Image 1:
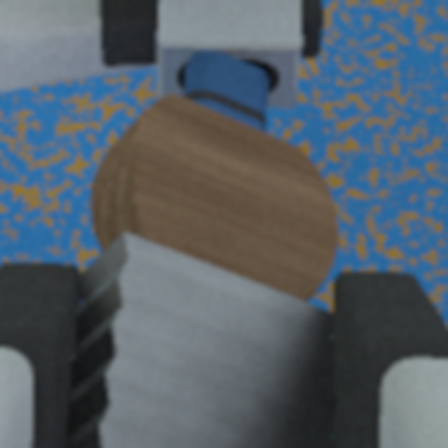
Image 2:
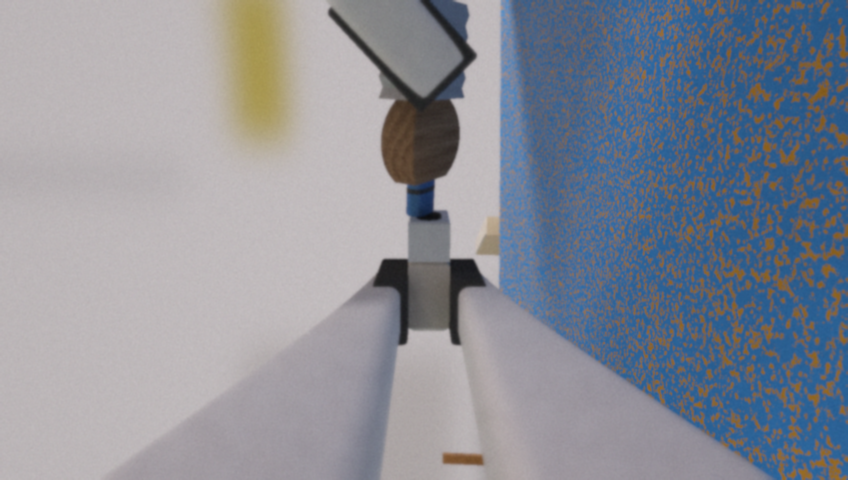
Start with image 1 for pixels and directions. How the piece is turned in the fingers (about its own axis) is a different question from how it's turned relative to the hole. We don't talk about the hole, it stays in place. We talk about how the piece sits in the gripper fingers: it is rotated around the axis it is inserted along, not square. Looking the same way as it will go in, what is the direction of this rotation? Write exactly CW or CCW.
CW
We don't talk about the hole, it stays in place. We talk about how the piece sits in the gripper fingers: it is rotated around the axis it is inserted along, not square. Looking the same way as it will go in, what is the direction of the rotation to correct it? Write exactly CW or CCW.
CCW
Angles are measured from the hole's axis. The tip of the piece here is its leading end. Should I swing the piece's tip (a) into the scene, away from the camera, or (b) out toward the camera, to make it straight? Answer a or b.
a
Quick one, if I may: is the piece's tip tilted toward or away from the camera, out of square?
Toward
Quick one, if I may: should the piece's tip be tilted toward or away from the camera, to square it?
Away
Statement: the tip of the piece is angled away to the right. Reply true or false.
true
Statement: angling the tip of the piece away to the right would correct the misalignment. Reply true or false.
false
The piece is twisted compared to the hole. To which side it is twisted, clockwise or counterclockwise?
Clockwise
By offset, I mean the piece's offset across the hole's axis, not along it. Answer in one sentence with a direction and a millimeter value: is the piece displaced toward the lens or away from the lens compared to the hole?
It is displaced 2.0 mm toward the lens.
